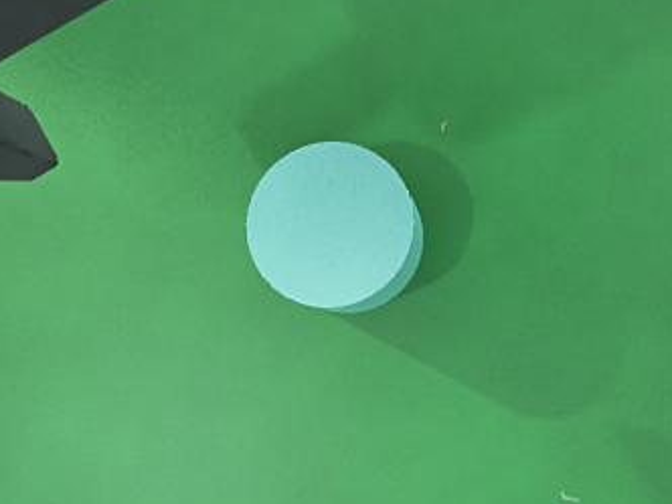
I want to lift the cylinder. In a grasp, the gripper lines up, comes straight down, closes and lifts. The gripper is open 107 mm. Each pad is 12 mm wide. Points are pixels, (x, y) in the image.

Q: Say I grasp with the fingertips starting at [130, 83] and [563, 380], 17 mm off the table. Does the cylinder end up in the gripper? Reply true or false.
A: true
